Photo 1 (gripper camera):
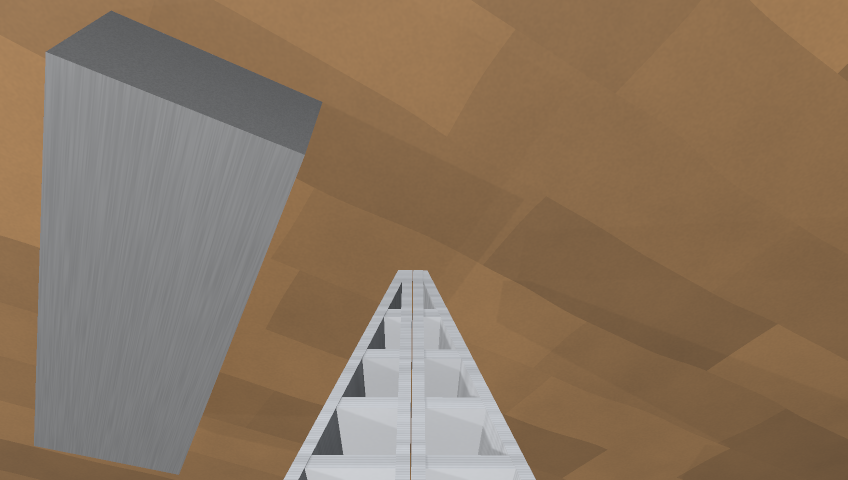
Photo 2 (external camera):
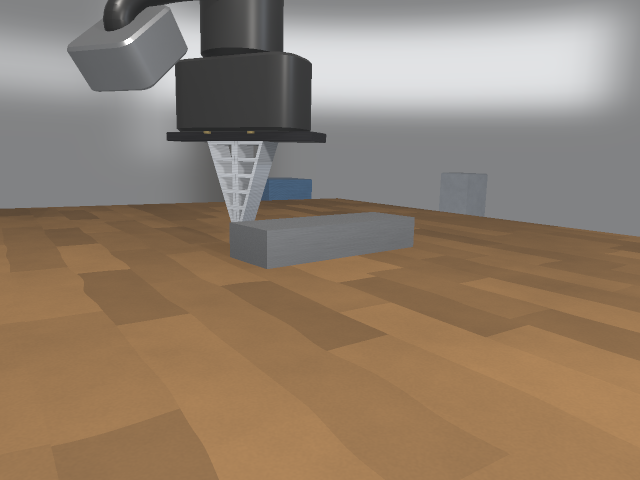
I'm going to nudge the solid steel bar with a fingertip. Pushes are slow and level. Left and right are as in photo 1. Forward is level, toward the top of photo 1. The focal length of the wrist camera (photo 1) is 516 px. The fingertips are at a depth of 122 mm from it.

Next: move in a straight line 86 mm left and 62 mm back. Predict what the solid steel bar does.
It slides, and turns clockwise by about 15° (seen from above).

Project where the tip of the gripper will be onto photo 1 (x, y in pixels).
(139, 437)

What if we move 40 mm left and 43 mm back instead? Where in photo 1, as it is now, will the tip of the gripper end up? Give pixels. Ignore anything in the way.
(274, 400)

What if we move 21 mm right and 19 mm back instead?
(492, 344)

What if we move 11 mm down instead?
(412, 263)
